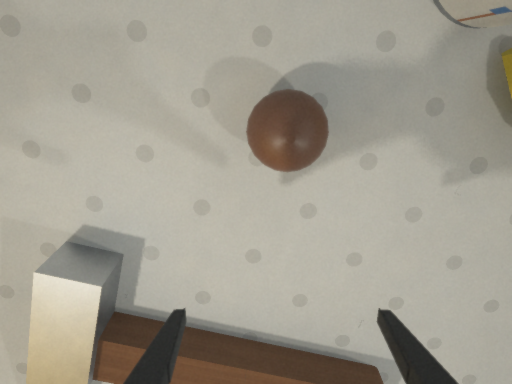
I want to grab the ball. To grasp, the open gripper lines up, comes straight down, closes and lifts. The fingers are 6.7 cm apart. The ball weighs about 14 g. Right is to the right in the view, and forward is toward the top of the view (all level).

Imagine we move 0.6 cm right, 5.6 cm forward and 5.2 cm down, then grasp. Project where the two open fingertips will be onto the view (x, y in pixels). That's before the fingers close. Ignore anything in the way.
[213, 129] and [368, 130]

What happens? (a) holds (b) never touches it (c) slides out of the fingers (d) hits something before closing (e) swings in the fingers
a

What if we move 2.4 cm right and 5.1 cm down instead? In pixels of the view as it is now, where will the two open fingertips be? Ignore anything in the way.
[255, 245] and [394, 246]

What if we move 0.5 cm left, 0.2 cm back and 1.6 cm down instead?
[182, 293] and [352, 293]

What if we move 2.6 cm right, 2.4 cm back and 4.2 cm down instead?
[259, 299] and [398, 300]
